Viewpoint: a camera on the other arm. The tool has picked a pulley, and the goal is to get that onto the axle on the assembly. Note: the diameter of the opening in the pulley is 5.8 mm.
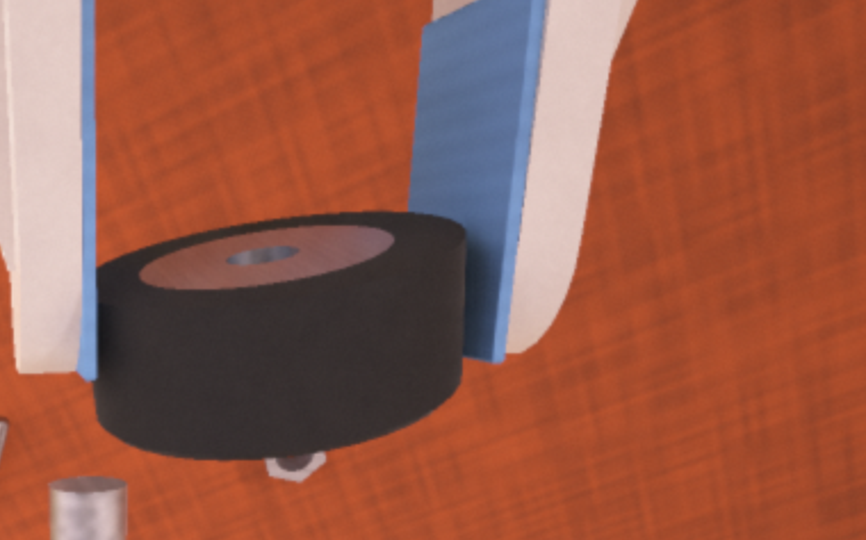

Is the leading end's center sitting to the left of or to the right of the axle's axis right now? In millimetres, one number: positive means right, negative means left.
+13.8
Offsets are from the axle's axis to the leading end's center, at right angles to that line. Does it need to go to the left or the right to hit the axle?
left
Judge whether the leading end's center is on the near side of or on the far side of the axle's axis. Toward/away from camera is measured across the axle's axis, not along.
far side
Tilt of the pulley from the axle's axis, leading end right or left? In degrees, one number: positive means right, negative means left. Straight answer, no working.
+6
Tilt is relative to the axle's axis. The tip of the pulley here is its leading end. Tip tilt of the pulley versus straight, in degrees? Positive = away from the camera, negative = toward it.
+11°
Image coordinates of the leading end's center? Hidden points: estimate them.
(270, 396)
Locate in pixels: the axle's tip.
(87, 484)
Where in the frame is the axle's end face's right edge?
(127, 484)
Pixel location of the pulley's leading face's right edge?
(458, 374)
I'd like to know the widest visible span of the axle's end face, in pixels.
78 px
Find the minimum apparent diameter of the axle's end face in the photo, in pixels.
17 px
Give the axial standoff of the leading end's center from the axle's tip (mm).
3.2 mm
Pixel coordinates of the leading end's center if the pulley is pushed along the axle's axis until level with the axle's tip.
(269, 434)
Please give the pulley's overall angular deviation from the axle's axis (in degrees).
13°
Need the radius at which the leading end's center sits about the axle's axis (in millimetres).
24.6 mm
